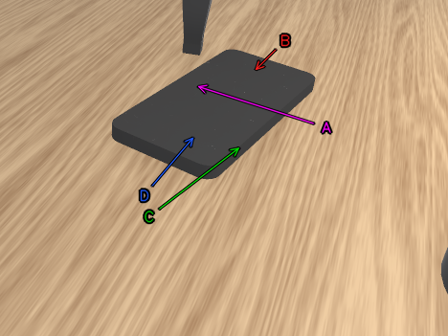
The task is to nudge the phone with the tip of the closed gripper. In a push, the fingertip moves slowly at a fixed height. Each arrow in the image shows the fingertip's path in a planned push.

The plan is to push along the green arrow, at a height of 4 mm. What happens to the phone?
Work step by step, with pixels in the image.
The push goes from (159, 208) to (238, 148).
In the image, it goes mostly right.
The center of mass is at (222, 103).
The push's line passes below the center of mass.
Pushing right, below the center of mass, turns it counterclockwise.
Answer: It slides, and turns counterclockwise by about 10° (seen from above).
